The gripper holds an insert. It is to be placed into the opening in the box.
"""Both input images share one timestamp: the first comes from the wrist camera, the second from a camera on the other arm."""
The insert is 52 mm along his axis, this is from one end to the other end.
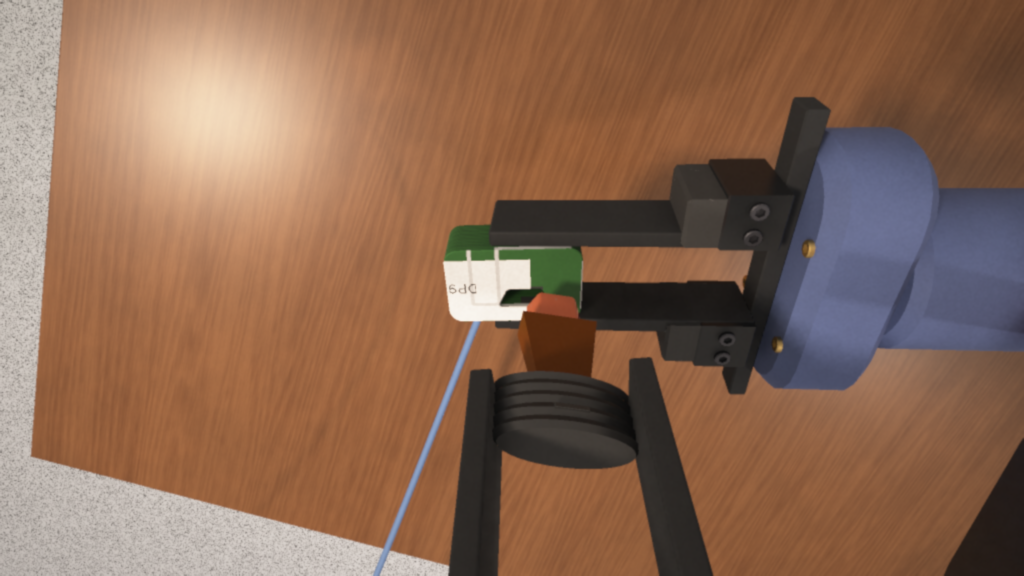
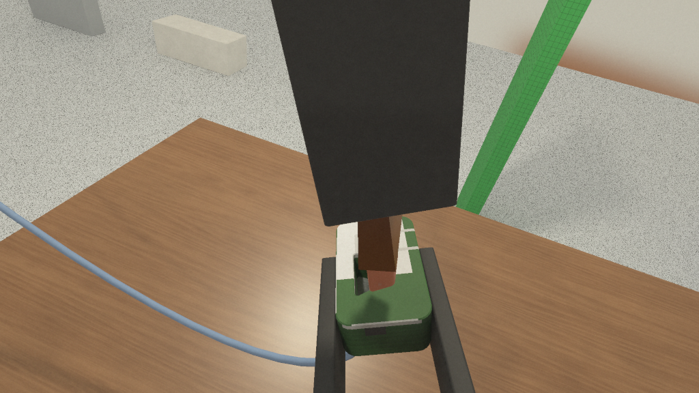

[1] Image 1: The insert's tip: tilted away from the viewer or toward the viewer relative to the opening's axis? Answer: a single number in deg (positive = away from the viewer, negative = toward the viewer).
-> 0
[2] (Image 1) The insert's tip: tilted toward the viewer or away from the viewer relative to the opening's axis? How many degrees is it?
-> 0°
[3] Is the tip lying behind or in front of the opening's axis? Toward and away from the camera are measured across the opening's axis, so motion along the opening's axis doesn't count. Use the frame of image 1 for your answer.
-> in front
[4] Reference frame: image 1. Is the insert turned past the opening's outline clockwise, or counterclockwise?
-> clockwise
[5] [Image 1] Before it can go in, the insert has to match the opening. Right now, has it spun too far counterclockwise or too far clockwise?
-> clockwise
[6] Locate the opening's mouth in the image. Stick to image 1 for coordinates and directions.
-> [524, 298]
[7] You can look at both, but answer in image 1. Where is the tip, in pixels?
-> [554, 302]
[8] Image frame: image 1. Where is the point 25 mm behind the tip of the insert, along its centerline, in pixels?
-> [559, 362]
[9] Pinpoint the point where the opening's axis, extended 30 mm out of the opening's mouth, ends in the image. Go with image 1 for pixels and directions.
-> [525, 364]
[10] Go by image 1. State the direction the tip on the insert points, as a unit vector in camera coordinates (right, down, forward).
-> [0.01, -0.58, 0.81]
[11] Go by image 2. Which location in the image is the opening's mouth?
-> [364, 272]
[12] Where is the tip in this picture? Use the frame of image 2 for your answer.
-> [384, 269]
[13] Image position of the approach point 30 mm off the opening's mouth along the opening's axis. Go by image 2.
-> [353, 194]
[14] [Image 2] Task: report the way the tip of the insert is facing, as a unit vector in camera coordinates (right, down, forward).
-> [0.12, 0.77, 0.62]
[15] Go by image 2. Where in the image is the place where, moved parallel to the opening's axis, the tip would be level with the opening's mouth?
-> [387, 294]
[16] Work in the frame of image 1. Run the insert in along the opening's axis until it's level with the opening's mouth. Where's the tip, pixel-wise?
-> [552, 282]
